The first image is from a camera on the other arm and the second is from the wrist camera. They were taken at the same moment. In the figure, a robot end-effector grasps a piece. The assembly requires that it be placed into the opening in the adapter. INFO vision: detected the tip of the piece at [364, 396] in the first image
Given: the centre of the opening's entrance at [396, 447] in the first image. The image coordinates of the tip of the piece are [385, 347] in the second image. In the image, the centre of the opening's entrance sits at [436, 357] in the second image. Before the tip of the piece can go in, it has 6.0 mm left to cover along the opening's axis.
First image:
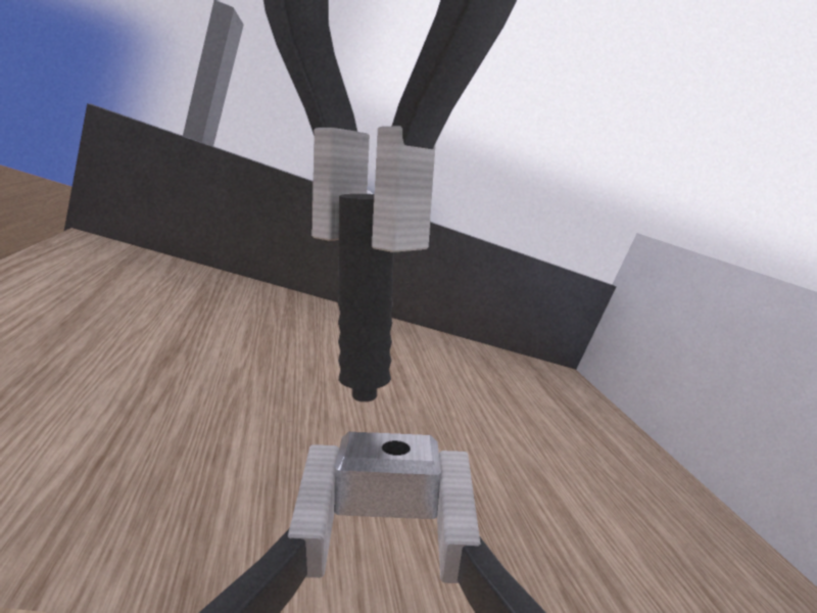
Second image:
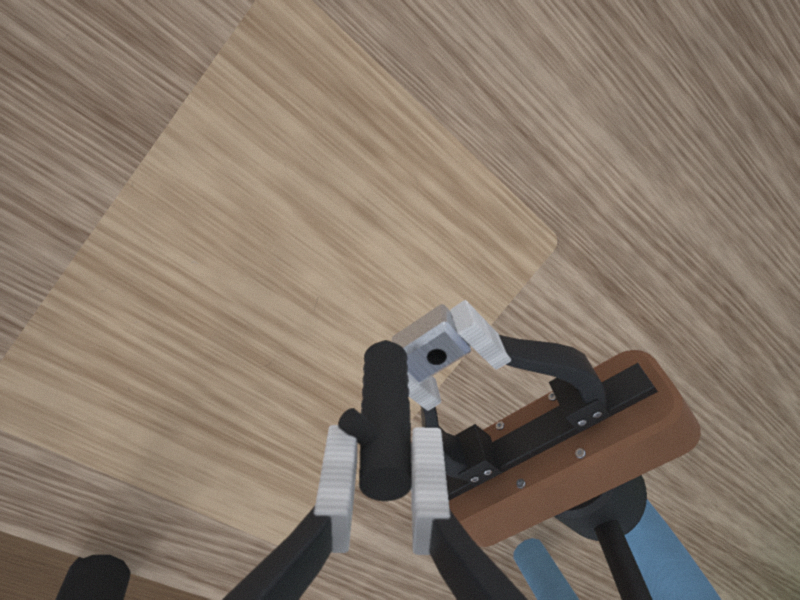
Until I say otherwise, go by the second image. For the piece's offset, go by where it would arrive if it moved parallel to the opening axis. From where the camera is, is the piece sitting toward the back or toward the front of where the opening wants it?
front

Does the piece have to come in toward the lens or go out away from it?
out

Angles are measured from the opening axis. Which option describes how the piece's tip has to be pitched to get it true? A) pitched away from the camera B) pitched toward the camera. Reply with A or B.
A

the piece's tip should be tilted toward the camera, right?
no

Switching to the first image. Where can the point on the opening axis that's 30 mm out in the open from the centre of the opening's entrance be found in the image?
[401, 344]

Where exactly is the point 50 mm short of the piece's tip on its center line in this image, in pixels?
[366, 234]

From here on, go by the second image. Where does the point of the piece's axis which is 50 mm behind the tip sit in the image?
[385, 454]

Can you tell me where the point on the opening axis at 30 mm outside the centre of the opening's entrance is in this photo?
[442, 408]

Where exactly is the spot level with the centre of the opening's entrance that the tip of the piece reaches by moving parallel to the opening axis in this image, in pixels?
[385, 339]

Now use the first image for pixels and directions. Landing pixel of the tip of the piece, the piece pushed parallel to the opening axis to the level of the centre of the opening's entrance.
[364, 414]

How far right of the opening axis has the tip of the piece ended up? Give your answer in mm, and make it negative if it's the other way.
-9.8

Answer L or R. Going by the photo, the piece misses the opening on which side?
L

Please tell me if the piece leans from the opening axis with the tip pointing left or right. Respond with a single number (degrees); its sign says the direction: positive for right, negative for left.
1.3
